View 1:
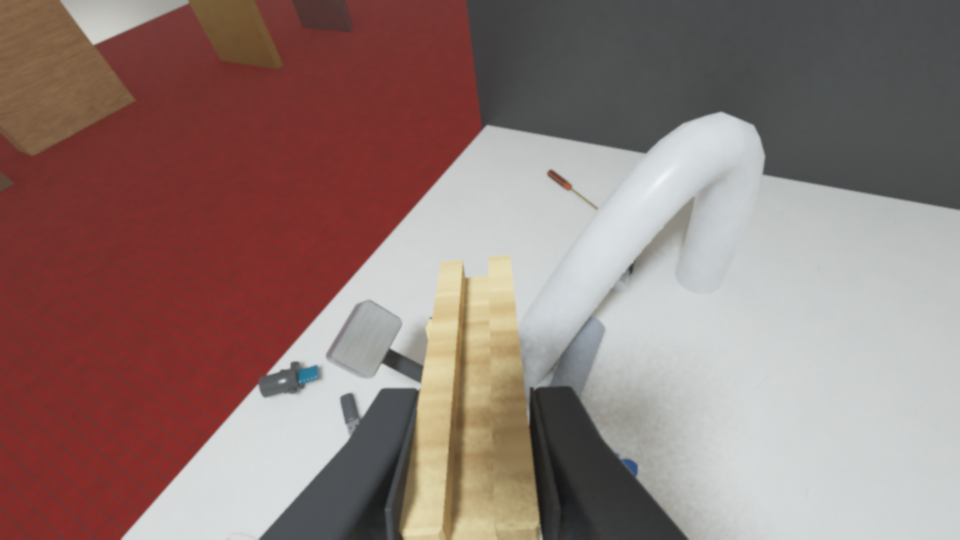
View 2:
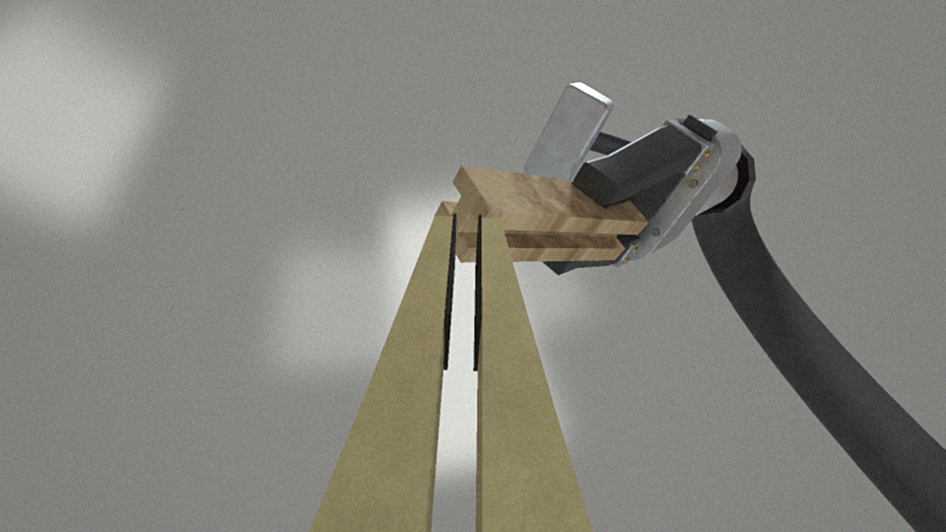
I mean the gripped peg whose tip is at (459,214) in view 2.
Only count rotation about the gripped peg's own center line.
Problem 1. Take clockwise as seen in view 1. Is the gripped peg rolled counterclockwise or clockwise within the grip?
counterclockwise
